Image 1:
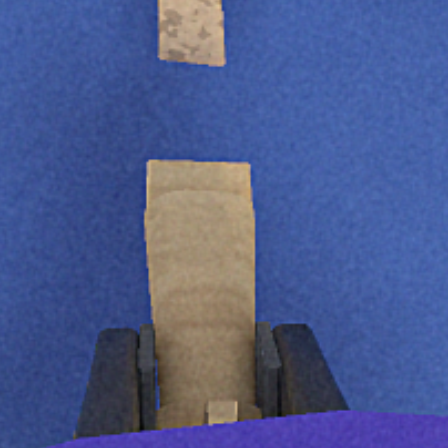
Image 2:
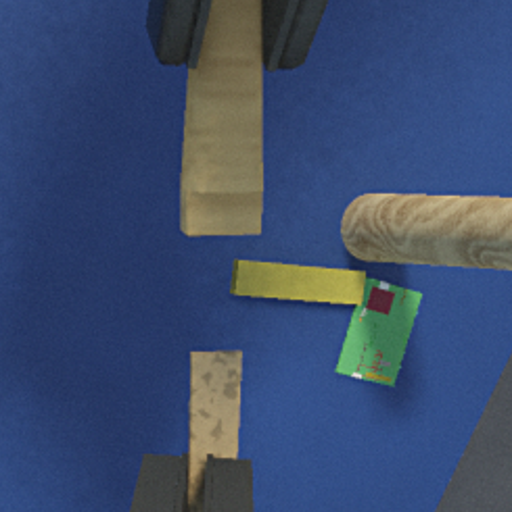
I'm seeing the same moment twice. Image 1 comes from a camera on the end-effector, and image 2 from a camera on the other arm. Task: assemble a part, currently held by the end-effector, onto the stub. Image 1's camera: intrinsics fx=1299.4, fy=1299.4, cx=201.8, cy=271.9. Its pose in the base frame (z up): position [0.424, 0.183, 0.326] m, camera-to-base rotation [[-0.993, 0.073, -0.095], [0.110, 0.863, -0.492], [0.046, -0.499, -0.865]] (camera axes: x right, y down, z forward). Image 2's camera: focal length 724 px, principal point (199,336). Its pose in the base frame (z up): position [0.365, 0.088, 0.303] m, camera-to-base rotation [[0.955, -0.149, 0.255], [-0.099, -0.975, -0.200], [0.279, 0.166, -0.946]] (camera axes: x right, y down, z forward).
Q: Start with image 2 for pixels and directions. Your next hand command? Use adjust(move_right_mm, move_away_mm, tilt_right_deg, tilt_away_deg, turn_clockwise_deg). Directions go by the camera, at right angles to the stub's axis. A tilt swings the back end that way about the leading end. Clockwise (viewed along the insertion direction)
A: adjust(0.0, -0.1, 0, 0, 5)

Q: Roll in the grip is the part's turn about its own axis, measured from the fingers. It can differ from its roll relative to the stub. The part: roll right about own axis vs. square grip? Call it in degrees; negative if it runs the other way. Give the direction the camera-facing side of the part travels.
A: -4.5

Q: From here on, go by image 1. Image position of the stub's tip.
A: (192,58)

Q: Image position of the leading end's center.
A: (197,174)

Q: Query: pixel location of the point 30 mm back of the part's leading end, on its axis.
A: (205,345)

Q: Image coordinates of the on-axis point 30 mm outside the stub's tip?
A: (198,203)

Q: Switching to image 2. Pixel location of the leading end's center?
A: (220,232)

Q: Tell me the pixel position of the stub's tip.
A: (216,352)

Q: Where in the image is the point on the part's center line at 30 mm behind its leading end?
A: (225,64)

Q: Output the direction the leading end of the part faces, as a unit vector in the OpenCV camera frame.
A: [-0.02, 0.95, 0.32]

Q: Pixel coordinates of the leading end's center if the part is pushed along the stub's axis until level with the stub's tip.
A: (216,352)

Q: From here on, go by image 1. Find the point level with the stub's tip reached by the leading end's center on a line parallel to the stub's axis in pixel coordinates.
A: (192,58)
